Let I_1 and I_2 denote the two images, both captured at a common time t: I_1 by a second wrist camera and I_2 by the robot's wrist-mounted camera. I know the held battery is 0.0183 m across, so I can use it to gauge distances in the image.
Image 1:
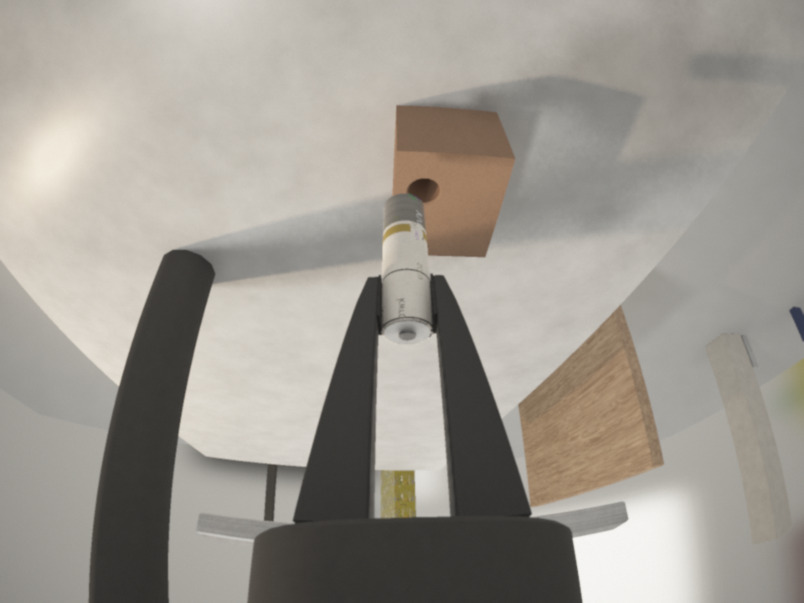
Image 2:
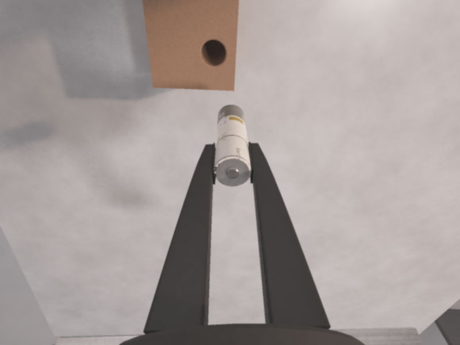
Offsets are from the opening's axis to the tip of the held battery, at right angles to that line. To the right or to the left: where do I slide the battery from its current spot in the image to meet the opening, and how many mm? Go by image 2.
To the left, 15.0 mm
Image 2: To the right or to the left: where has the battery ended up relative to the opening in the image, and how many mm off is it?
To the right, 15.0 mm
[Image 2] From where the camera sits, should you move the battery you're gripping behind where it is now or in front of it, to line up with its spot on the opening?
In front
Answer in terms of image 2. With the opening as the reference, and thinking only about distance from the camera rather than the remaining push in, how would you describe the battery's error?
Further from the camera than the target
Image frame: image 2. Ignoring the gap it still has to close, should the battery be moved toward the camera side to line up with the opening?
Yes
